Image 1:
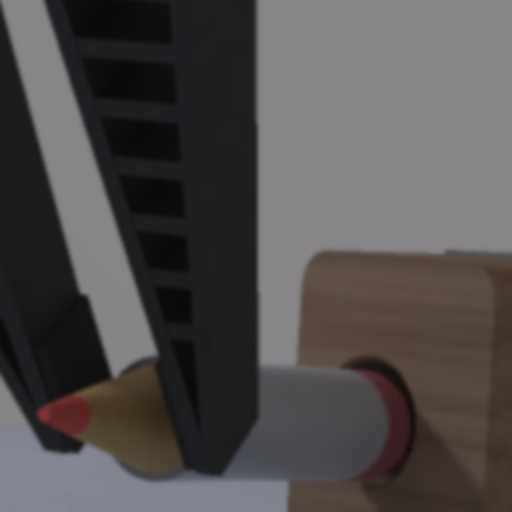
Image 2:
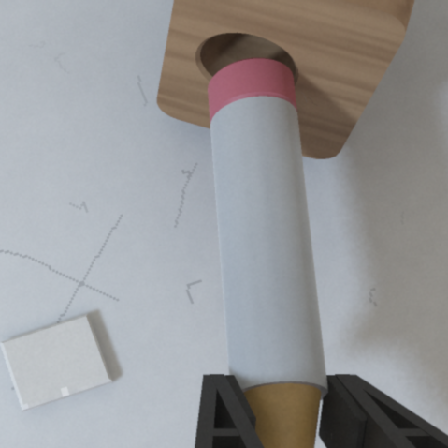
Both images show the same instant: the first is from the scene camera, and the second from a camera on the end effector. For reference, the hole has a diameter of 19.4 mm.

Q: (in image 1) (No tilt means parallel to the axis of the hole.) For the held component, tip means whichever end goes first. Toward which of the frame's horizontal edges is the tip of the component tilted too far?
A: Toward the bottom edge
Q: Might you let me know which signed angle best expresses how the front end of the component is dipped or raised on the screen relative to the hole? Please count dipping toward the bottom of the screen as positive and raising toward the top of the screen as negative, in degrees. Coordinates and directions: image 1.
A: +2°
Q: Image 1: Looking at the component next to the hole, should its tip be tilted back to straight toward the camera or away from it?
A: Its tip should be tilted back toward the camera.
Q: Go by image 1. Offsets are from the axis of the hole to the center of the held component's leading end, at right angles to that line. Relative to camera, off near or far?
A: Near
